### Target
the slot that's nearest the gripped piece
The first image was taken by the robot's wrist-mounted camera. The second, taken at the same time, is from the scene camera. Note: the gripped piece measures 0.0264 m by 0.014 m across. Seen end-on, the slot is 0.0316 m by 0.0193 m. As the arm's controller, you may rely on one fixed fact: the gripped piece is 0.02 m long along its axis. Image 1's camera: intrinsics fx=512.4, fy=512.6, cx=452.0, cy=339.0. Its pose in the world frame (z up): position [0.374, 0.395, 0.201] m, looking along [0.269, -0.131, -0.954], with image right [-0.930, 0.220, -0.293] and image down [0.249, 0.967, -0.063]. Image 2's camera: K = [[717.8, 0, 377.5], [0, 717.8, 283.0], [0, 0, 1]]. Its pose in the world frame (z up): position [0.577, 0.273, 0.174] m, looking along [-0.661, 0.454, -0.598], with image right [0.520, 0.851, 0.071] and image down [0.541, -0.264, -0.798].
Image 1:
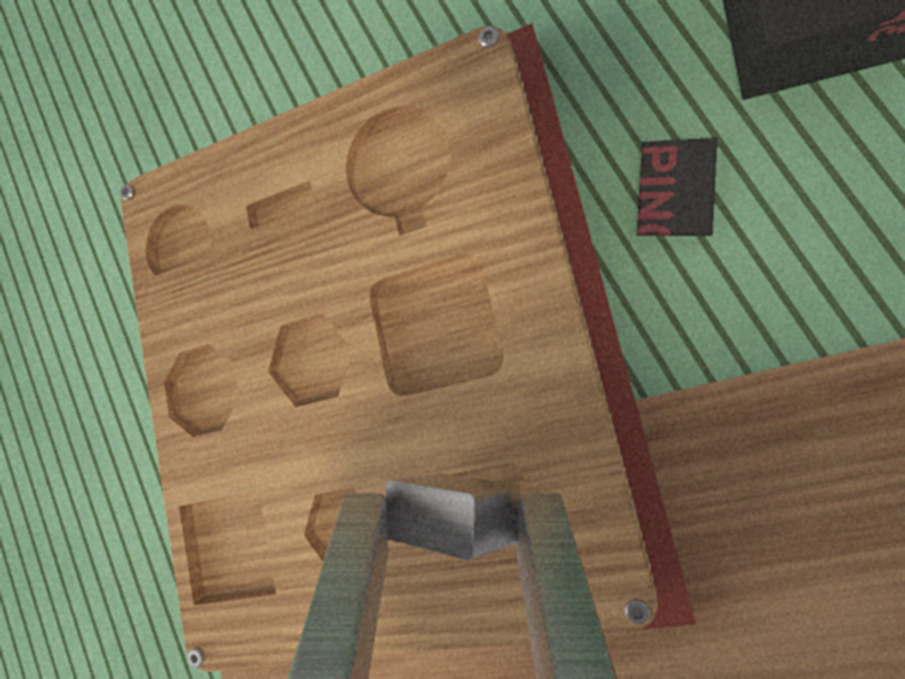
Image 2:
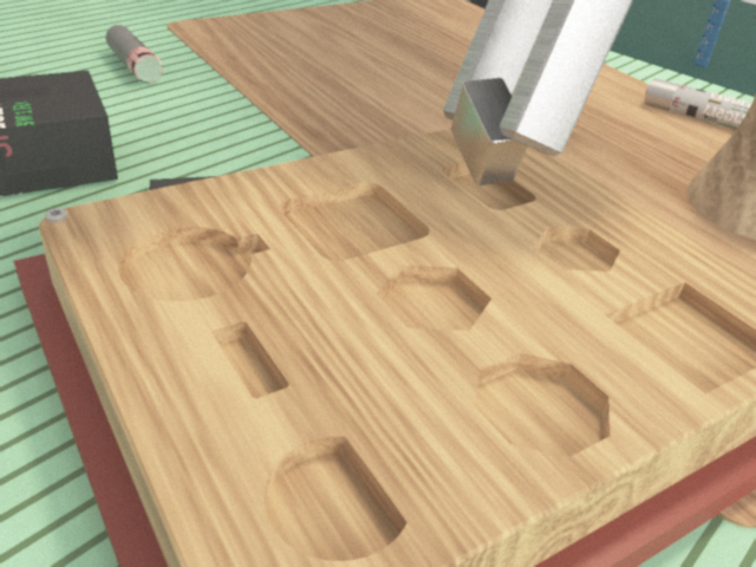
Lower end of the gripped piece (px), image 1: (476, 505)
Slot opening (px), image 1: (473, 506)
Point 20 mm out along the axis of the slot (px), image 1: (453, 526)
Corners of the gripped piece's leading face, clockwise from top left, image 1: (437, 472), (521, 484), (520, 544), (435, 525)
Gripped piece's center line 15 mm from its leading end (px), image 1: (440, 514)
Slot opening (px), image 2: (488, 183)
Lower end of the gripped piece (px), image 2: (481, 153)
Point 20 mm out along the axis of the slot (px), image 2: (498, 128)
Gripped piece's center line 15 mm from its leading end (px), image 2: (492, 120)
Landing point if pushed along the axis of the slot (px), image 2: (477, 179)
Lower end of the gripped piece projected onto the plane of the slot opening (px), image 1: (484, 497)
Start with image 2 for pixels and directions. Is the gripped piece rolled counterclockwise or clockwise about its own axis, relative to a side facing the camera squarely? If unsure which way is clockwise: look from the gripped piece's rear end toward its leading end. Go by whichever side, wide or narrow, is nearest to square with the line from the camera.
Counterclockwise
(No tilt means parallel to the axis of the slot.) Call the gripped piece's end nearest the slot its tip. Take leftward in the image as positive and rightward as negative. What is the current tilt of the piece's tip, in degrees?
6°
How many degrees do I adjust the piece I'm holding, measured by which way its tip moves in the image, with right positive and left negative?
6°
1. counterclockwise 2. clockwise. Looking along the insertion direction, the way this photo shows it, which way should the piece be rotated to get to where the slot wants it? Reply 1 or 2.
1
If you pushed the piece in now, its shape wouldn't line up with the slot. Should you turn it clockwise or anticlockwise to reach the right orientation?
Turn it anticlockwise.
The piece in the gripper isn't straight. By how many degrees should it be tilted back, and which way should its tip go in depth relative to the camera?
20°, tip toward the camera
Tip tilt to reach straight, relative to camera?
20° toward the camera.
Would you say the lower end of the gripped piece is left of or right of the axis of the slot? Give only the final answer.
Left
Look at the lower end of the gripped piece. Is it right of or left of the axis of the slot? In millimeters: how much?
Left, 4 mm
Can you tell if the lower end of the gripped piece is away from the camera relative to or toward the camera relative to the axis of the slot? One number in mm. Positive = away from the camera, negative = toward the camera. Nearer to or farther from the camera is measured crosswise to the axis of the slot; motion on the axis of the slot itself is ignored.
1
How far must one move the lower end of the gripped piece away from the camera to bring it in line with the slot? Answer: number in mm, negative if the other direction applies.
-1
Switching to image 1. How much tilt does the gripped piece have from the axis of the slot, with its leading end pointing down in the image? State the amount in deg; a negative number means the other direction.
4
